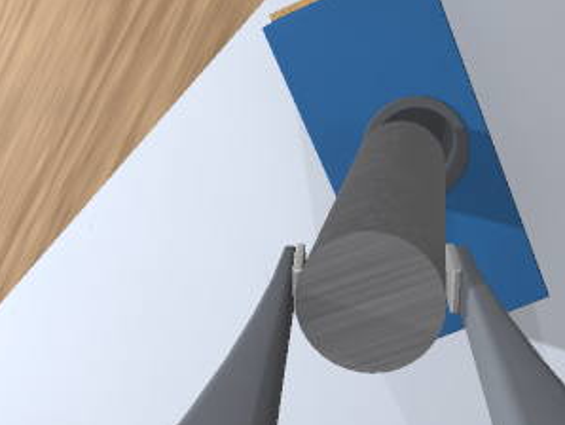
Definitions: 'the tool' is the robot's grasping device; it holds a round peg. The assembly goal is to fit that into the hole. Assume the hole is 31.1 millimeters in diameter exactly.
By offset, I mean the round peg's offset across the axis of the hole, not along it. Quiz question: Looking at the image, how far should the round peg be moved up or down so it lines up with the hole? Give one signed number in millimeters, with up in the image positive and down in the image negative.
+2 mm

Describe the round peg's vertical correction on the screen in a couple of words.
Move it up

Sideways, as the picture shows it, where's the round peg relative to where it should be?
Too far left

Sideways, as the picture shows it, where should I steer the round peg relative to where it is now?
Further right

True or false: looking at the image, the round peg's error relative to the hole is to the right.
False

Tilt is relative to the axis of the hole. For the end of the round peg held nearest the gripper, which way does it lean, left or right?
left

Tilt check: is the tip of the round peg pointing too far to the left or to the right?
right
